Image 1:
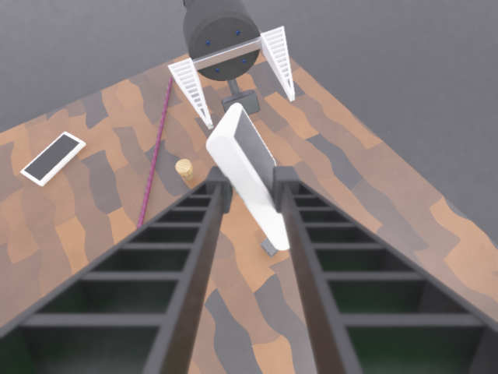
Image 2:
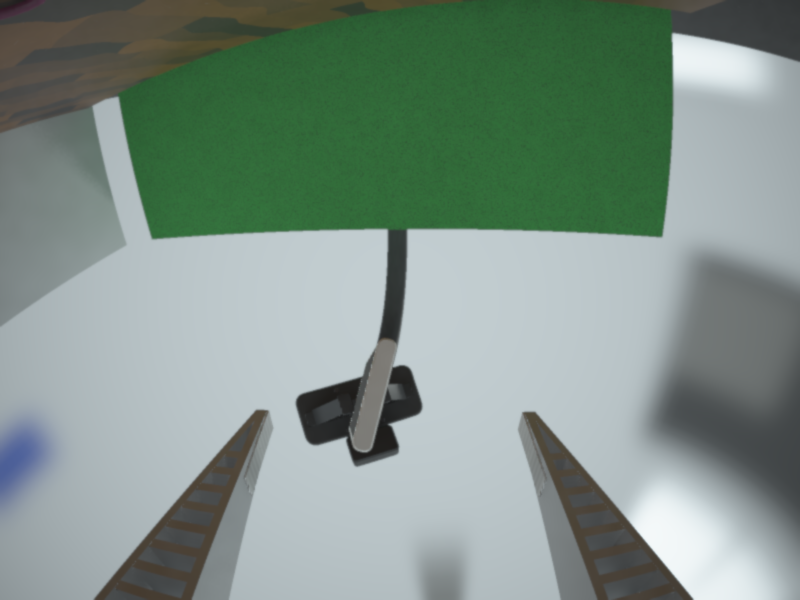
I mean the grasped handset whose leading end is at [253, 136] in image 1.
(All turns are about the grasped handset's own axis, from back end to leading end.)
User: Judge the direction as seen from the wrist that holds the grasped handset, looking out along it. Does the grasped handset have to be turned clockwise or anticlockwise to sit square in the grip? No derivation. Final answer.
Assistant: clockwise
